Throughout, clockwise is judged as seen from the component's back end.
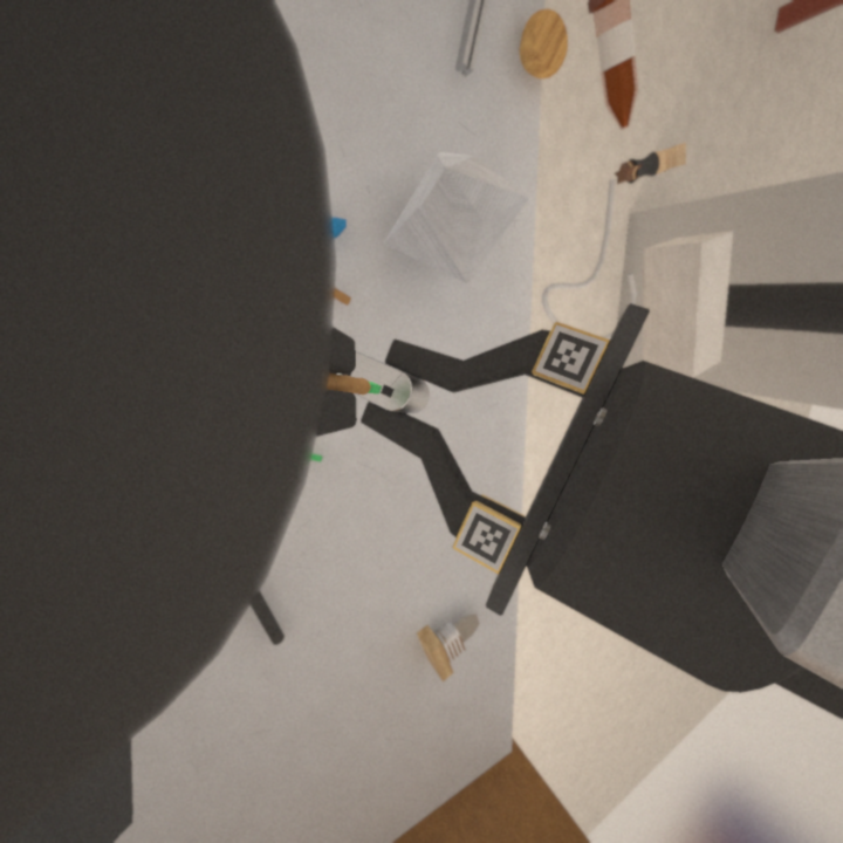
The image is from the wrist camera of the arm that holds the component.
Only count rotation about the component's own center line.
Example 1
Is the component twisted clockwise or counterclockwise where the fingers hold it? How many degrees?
Clockwise, 23 degrees
